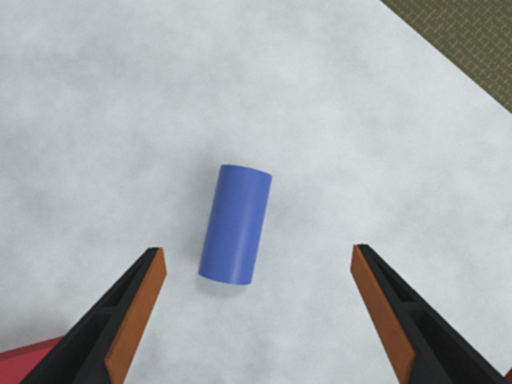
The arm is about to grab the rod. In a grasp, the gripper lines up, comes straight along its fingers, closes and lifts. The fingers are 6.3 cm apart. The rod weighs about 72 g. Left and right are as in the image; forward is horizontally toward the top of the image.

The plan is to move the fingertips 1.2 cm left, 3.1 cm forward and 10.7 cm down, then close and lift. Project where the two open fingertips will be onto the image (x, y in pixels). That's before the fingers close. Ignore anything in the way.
(195, 197) and (286, 195)

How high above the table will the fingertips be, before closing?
1.9 cm

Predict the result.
It's held firmly, and lifts cleanly.

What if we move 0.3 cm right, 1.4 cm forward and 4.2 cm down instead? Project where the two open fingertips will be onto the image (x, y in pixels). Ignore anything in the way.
(198, 220) and (329, 217)

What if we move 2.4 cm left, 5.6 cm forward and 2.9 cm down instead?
(135, 126) and (275, 123)

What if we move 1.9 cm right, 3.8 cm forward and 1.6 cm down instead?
(225, 160) and (382, 158)

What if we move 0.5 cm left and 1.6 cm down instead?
(165, 255) and (327, 253)

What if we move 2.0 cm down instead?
(180, 254) and (336, 252)

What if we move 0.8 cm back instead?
(164, 284) and (351, 281)

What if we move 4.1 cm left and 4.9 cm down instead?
(111, 248) and (238, 246)
